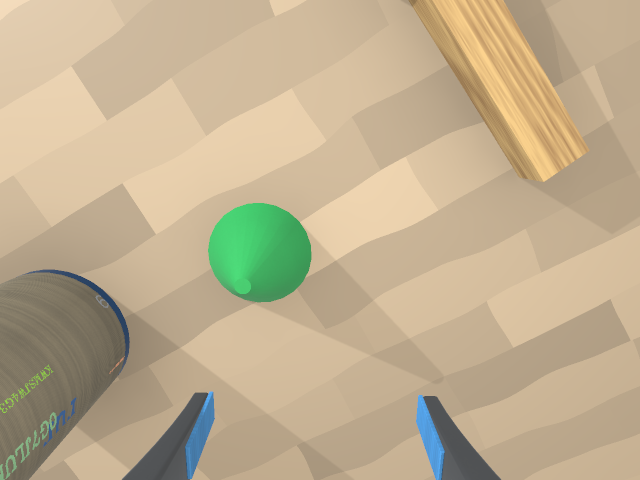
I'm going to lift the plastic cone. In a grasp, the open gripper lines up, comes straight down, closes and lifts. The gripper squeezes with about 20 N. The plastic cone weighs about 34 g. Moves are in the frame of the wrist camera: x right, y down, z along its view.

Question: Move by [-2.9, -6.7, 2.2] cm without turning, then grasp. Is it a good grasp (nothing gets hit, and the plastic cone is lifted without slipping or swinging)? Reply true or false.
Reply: false

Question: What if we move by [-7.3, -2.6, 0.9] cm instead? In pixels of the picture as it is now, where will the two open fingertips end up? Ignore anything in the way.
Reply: [31, 329] and [223, 332]

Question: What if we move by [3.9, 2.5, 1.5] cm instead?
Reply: [320, 452] and [504, 455]

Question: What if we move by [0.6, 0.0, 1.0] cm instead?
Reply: [237, 394] and [427, 397]

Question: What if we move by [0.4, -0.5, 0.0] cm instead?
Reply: [226, 391] and [428, 394]

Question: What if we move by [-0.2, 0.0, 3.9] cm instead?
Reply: [231, 370] and [391, 373]

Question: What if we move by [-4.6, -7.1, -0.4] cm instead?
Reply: [80, 209] and [288, 212]

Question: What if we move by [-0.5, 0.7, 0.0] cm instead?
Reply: [201, 424] and [404, 428]

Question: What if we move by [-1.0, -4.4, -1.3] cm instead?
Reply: [175, 289] and [397, 293]
